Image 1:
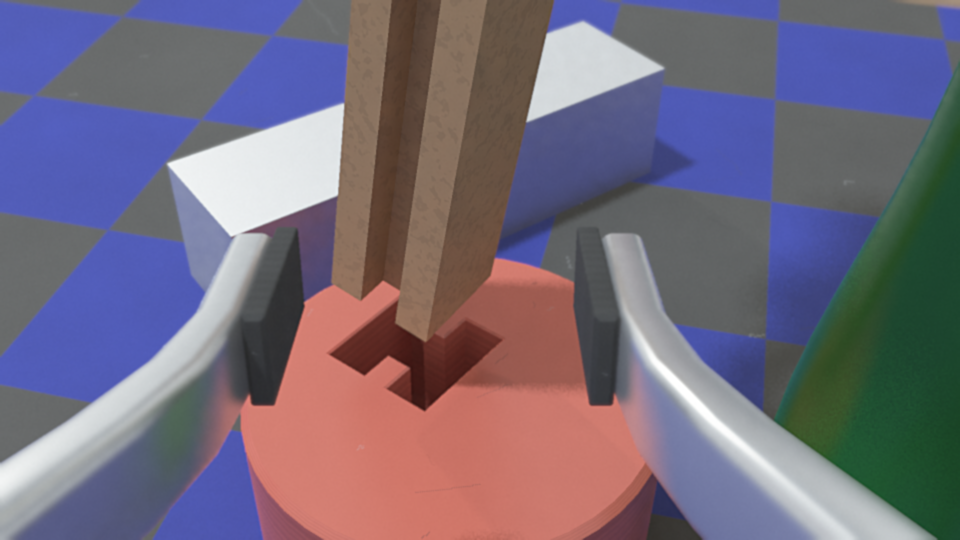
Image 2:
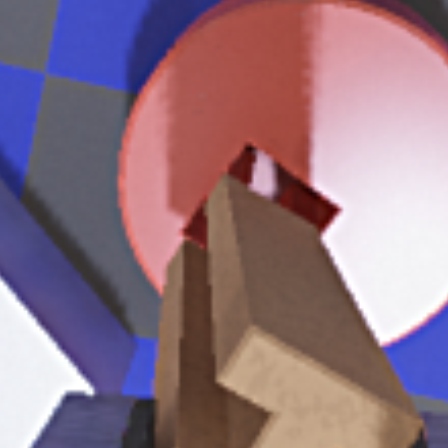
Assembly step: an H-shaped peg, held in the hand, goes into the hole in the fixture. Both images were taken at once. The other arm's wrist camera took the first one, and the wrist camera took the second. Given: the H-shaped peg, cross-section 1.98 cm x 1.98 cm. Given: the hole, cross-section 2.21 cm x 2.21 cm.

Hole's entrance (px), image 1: (416, 345)
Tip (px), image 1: (412, 281)
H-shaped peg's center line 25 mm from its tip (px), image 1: (428, 173)
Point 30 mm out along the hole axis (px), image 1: (411, 211)
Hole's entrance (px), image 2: (261, 221)
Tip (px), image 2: (241, 246)
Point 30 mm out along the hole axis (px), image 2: (251, 278)
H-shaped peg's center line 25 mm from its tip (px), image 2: (248, 277)
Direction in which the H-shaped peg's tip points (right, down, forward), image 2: [-0.14, 0.00, 0.99]
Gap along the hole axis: 12.6 mm
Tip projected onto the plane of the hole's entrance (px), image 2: (246, 223)
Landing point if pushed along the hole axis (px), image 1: (414, 334)
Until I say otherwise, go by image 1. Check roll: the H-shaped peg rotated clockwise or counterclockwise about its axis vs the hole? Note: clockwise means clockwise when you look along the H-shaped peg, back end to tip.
Counterclockwise
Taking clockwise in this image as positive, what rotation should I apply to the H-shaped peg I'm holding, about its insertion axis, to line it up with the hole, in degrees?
+4°
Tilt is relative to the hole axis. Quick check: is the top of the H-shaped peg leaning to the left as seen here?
No.
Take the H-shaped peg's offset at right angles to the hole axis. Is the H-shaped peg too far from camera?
Yes
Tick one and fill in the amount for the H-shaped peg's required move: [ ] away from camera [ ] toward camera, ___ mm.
Toward camera, 2.9 mm
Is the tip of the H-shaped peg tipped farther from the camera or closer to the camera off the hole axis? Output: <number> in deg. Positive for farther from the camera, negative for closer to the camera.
7
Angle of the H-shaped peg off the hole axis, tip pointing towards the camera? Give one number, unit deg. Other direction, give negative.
-7
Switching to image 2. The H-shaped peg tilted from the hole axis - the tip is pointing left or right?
Left
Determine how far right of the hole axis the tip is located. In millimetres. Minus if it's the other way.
-2.7
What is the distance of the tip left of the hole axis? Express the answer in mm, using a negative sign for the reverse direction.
2.7
